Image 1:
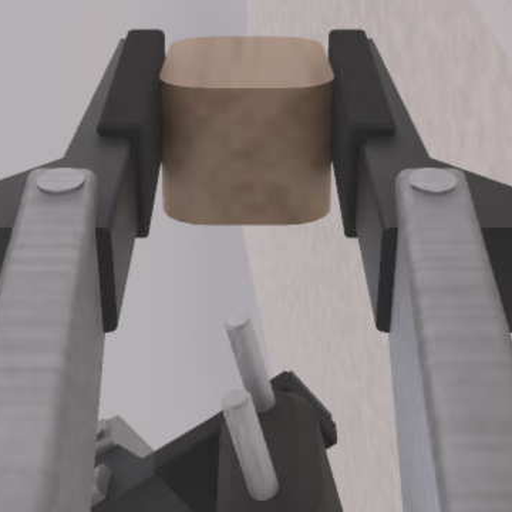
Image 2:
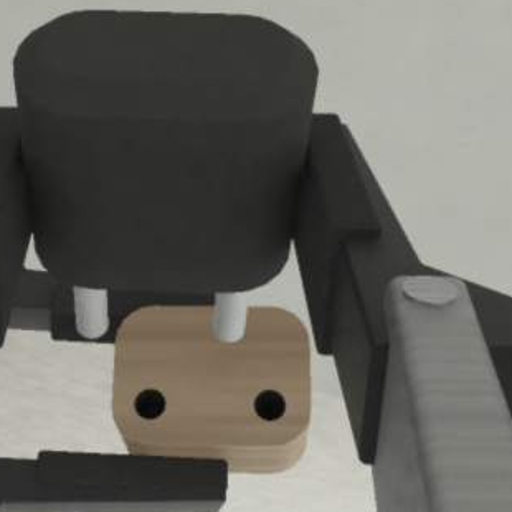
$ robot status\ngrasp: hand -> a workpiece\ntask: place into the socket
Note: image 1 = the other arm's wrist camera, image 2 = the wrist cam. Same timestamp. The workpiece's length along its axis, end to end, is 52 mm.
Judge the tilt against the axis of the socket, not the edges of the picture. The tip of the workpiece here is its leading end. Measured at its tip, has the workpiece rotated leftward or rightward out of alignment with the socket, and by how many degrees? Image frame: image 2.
Leftward, 7.6°
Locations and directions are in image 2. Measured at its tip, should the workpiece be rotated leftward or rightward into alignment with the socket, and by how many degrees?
Rightward, 7.6°
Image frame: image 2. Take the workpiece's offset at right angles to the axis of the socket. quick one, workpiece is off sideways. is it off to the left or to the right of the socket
to the left
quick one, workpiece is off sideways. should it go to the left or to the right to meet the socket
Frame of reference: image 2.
to the right
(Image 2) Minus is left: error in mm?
-5.0 mm
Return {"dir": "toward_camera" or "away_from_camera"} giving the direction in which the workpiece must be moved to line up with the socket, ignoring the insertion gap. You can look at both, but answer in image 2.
{"dir": "toward_camera"}
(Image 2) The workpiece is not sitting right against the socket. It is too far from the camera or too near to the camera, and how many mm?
Too far from the camera, by 4.6 mm.
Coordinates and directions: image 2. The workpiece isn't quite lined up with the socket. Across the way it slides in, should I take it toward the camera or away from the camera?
toward
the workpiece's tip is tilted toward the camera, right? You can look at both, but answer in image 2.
yes
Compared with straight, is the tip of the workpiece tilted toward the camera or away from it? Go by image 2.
The tip is tilted 13.3° toward the camera.
